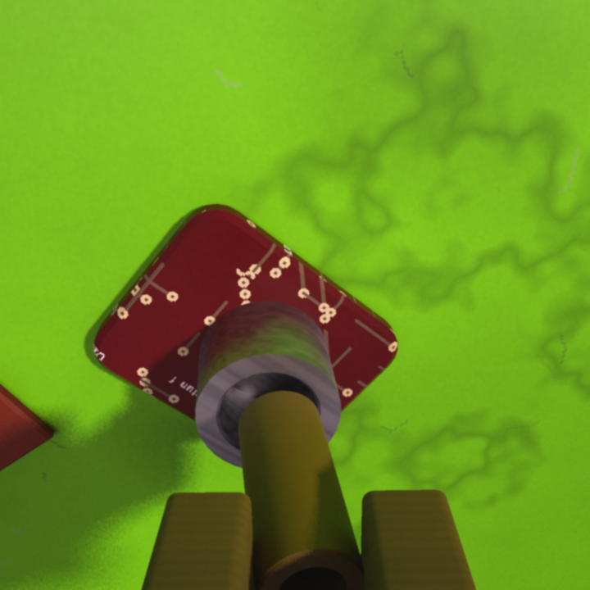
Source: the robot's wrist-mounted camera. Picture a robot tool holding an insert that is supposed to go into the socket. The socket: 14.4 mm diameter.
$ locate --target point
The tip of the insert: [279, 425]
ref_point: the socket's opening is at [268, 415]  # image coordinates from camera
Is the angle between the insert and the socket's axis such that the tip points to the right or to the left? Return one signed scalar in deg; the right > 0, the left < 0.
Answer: -3.2
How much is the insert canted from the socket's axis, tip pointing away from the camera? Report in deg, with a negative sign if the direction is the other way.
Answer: +0.8
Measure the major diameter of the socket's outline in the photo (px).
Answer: 99
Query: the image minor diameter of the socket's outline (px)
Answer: 78
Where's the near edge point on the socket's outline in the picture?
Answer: [264, 374]
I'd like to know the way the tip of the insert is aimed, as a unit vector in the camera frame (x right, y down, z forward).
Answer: [-0.14, -0.45, 0.88]
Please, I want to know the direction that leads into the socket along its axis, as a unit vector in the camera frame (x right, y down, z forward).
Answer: [-0.09, -0.47, 0.88]
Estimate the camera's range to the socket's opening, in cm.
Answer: 9.7 cm
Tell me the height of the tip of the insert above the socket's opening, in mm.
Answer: 2.7
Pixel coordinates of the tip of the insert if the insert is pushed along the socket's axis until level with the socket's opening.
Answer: [278, 413]
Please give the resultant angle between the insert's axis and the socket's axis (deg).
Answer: 3.3
